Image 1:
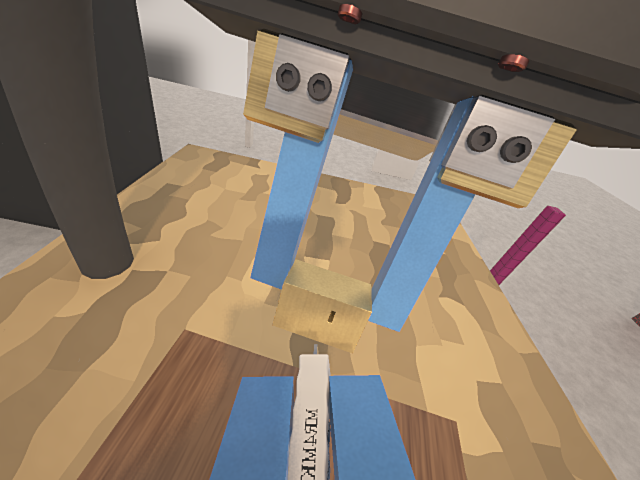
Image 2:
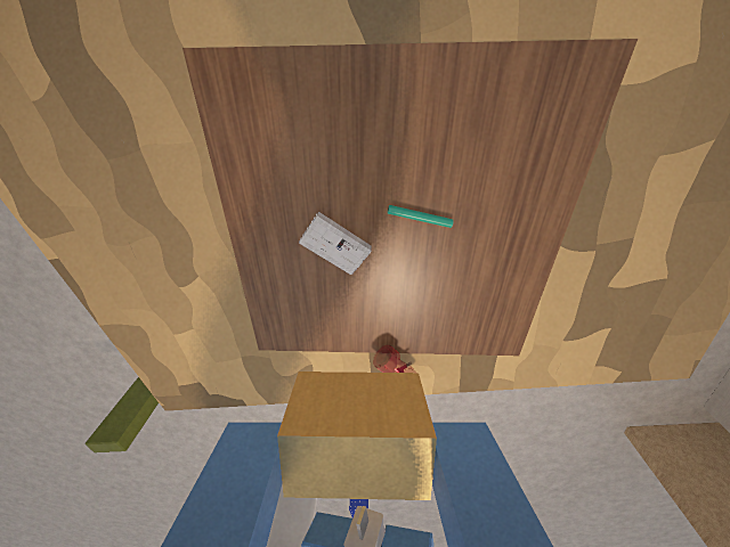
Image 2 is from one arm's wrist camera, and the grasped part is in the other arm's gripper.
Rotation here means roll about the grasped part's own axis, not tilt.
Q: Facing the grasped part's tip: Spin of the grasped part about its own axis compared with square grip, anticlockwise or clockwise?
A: clockwise
